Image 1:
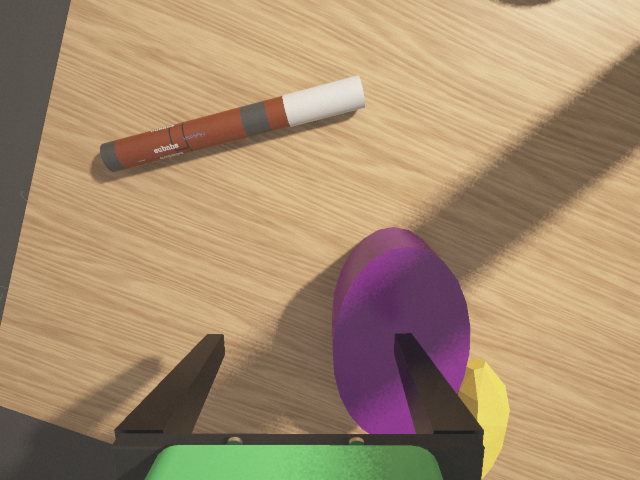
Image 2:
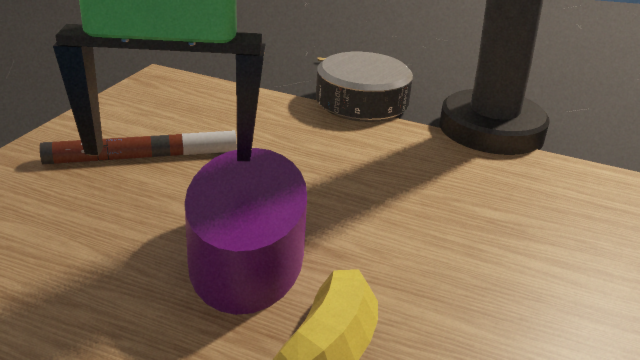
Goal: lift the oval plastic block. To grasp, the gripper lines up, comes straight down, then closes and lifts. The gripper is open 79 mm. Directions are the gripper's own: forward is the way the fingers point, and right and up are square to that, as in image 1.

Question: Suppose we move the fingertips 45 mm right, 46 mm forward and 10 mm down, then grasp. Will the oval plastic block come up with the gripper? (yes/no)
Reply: yes
